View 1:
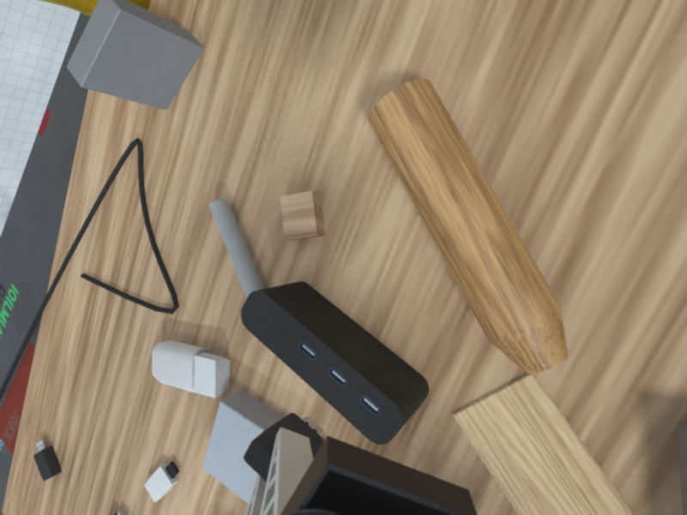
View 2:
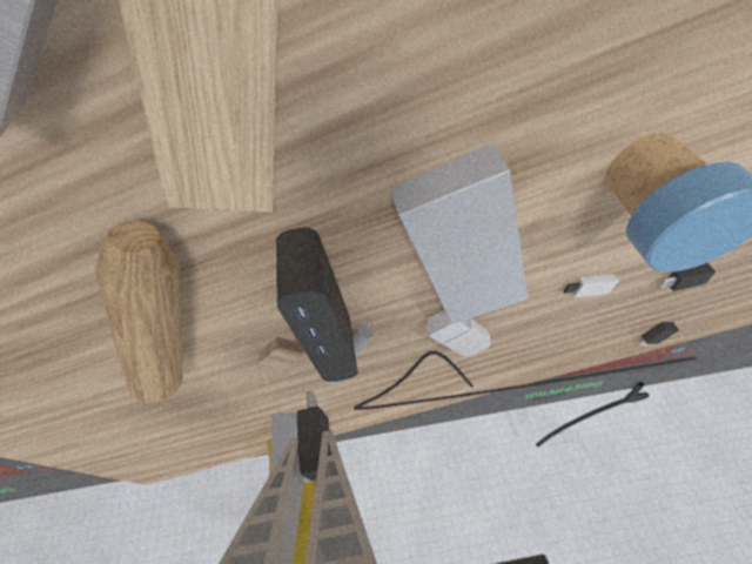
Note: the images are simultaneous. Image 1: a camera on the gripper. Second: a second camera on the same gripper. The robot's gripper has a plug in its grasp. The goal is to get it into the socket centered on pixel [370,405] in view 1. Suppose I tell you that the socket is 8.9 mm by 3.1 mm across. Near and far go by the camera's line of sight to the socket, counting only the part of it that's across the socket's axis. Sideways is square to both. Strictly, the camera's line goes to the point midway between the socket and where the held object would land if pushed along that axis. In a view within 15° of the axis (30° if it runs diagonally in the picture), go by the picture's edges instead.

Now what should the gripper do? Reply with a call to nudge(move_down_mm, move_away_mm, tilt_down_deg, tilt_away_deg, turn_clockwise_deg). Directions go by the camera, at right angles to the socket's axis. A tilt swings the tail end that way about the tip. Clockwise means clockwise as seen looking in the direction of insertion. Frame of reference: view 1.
nudge(6.7, -1.8, 0, 0, 2)
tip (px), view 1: (314, 425)
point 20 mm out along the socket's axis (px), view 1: (346, 425)
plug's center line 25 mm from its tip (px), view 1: (269, 460)
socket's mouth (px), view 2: (301, 313)
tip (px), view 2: (311, 395)
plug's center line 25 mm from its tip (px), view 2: (316, 467)
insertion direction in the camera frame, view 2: [-0.15, -0.77, 0.62]
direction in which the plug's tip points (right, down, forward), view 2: [-0.15, -0.77, 0.62]
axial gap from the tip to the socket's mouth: 32 mm
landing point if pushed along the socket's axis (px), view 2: (306, 322)
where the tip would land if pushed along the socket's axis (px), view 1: (356, 393)
